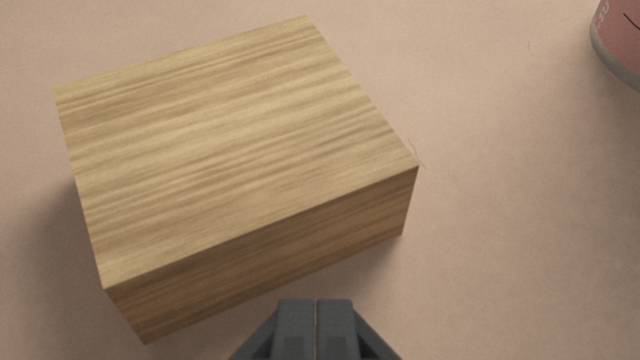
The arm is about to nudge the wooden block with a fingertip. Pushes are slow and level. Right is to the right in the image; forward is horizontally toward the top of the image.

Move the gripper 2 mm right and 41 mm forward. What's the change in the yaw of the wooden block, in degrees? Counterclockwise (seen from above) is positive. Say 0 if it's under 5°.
27
